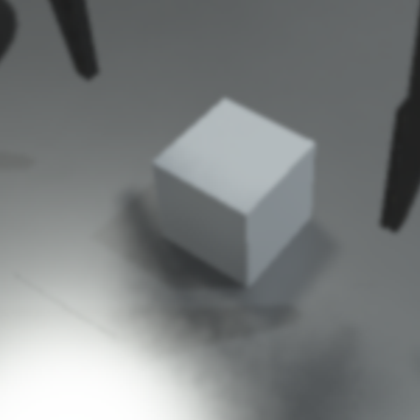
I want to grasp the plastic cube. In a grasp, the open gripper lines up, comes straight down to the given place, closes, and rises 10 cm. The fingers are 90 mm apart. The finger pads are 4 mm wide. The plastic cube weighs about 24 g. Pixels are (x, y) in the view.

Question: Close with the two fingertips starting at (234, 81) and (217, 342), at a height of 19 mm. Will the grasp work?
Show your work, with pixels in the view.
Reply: Way in: clear.
The fingers overlap it by 11 mm from their tips.
Width at the pads: 38 mm
Once gripped, the pads press on it about 10° from head-on.
Weight: about 24 g
Center of mass: (236, 191), 3 mm horizontally from the middle of where it's gripped
The pads can hold that.
Answer: Yes.
